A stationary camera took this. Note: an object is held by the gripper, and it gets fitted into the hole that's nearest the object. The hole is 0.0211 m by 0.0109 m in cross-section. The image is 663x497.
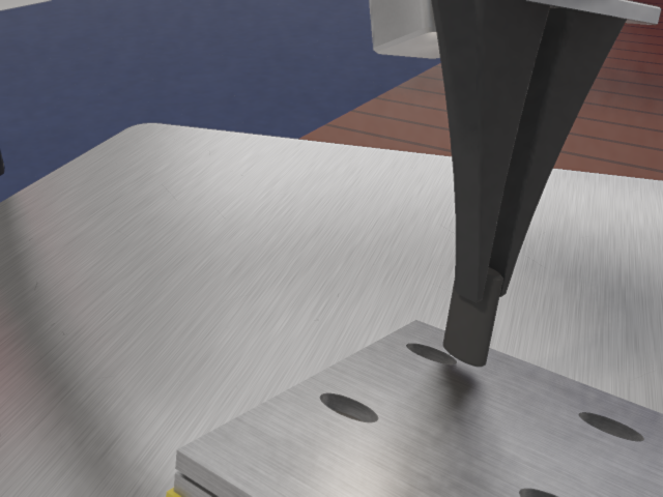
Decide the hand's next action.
Twist the object 18.0° counterclockwise, as seen from its rear end. Move the object 11.7 mm left and 4.6 mm away from the camera. Then push it straight in.

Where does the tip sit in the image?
x=463, y=356

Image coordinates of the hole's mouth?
x=431, y=353

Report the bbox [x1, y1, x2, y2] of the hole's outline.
[406, 343, 457, 364]

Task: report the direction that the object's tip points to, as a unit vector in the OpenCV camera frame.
[-0.11, 0.94, 0.31]

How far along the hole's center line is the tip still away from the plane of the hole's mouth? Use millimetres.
3.8 mm

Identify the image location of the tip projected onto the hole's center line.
x=433, y=344

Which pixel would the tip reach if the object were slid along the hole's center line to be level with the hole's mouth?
x=461, y=365
